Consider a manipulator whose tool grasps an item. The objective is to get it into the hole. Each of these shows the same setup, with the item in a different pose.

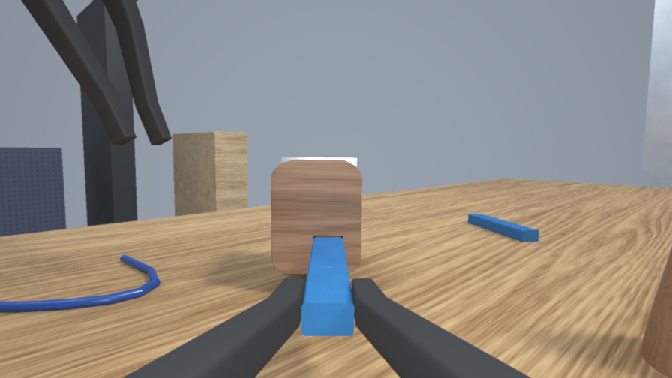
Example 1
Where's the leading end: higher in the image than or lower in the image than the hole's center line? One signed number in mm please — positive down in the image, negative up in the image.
0.0
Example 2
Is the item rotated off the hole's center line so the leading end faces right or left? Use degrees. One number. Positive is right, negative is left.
0.0
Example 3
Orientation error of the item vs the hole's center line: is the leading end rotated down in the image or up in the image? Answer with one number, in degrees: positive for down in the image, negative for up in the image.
0.0

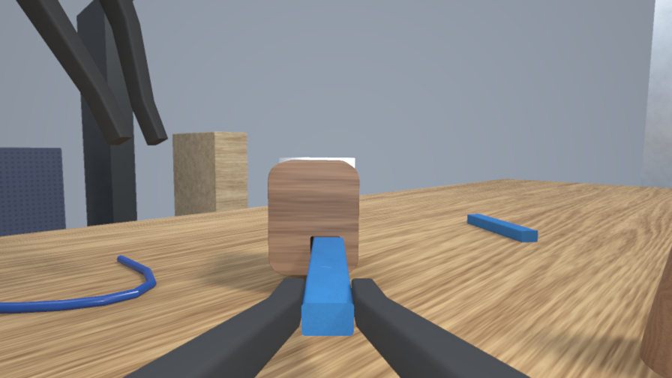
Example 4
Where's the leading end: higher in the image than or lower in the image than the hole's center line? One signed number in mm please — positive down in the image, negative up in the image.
0.0
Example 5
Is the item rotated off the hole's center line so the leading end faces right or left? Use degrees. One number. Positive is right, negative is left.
0.0
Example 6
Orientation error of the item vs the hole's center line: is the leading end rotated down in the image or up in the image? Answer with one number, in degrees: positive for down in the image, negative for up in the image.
0.0

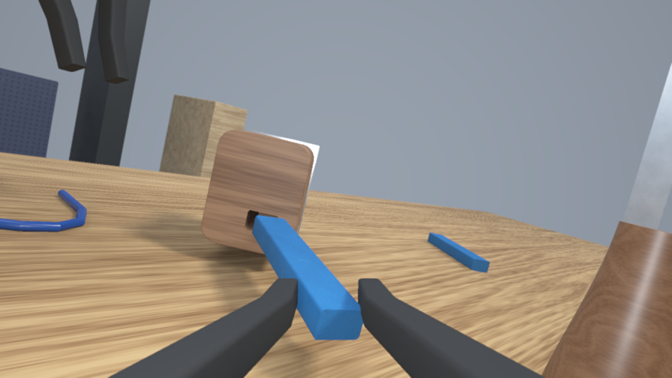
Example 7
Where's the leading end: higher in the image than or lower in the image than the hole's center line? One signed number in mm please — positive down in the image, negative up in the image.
+0.9
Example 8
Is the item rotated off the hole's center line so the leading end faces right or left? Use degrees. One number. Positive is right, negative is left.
-22.4
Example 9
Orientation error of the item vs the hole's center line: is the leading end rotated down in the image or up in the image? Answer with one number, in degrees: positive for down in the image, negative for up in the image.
-9.3

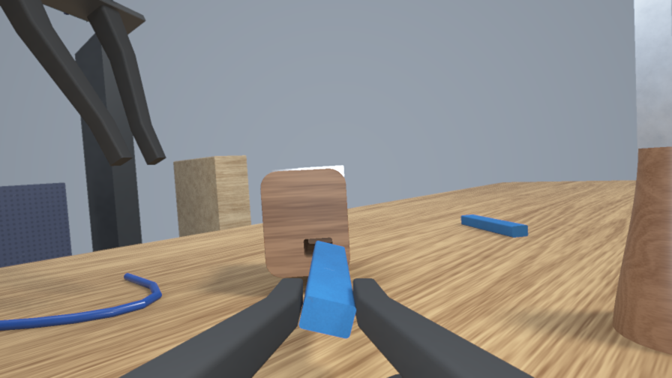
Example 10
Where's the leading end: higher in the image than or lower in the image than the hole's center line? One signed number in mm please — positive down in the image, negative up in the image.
-0.2
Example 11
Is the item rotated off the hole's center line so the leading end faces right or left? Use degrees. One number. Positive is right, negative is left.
0.0
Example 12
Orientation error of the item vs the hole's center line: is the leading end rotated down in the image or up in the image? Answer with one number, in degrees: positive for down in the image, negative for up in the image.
0.0

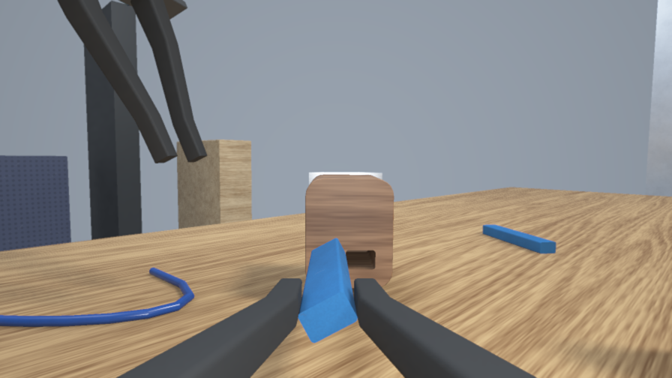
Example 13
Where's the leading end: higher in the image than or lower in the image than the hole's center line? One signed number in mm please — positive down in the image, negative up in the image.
-6.7
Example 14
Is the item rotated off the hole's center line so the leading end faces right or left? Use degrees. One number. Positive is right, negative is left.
0.0
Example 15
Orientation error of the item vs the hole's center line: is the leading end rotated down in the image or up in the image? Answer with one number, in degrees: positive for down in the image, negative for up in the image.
+1.4

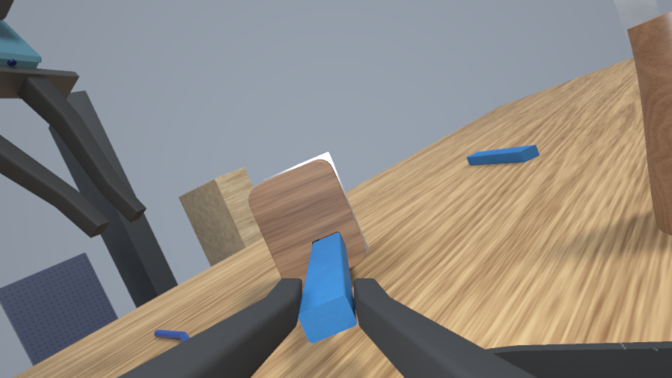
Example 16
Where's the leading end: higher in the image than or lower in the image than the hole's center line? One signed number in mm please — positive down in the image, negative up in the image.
-0.1
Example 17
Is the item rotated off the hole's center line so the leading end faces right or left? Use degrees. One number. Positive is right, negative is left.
+0.3
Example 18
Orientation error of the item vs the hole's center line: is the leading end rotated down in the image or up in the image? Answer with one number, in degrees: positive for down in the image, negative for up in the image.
-0.1

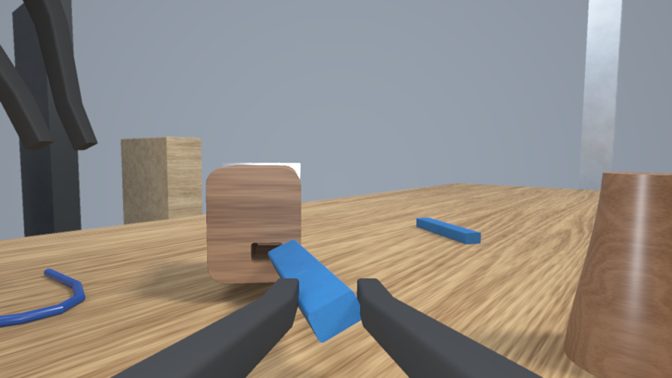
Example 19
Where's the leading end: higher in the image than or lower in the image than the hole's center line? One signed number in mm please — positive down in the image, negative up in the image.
+0.5
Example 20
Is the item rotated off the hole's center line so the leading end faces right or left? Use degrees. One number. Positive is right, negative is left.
-10.6
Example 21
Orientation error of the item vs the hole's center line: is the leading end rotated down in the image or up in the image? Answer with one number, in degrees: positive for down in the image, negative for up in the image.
+1.5
